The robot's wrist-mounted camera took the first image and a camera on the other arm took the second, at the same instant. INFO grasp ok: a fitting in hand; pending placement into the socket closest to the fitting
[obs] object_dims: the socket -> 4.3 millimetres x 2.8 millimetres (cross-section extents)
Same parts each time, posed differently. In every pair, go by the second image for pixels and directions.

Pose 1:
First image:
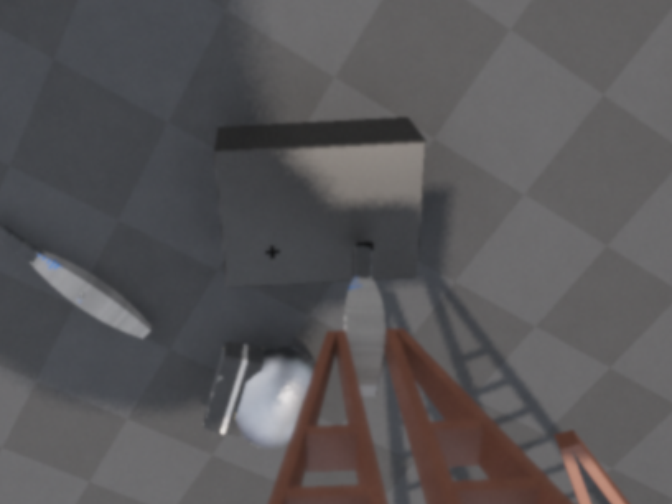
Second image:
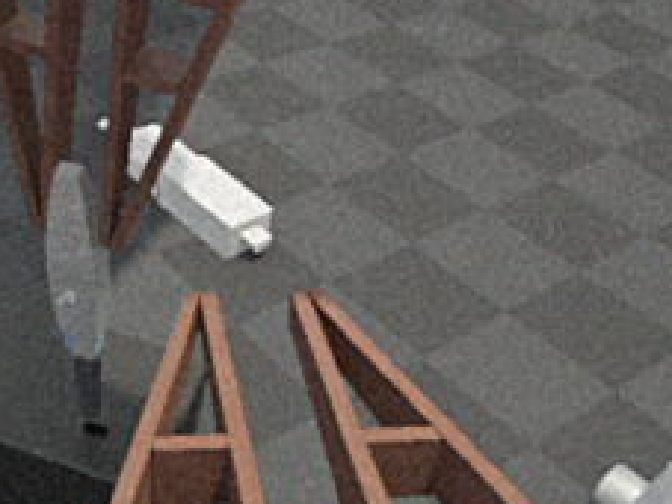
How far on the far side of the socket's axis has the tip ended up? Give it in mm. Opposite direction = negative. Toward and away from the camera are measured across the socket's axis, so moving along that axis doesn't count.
1

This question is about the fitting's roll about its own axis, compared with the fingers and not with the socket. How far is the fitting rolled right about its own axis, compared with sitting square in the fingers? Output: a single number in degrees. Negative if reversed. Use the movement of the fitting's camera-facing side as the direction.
0

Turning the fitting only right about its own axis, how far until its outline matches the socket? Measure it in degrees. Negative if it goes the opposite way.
1

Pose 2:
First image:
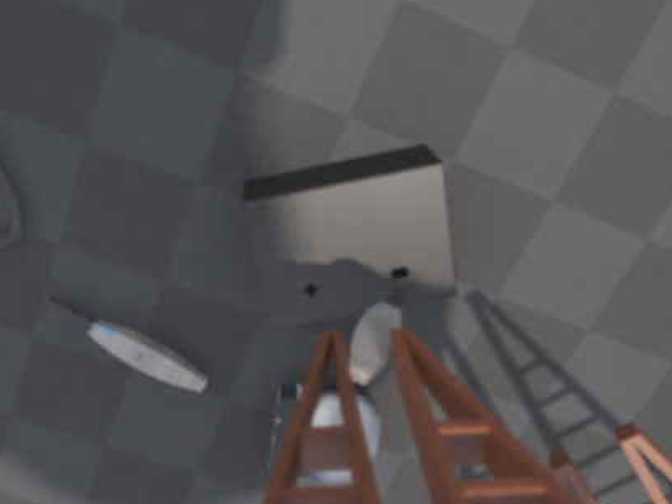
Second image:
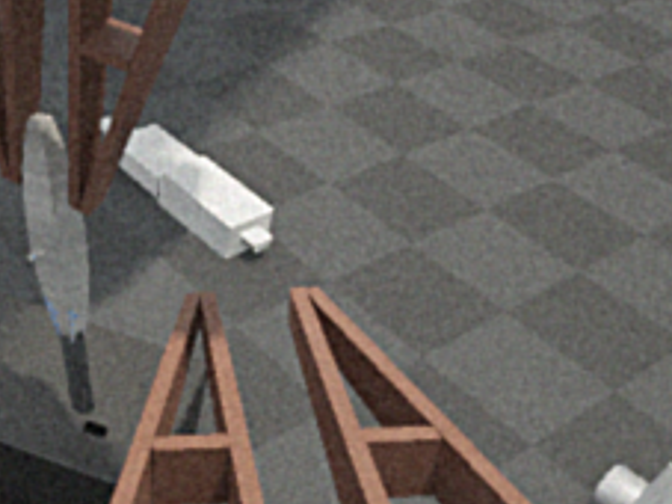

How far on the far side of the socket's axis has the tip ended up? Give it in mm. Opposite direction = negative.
-1

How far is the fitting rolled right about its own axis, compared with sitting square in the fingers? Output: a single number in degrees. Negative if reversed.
-19

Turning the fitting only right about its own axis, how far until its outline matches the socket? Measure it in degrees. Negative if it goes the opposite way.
27
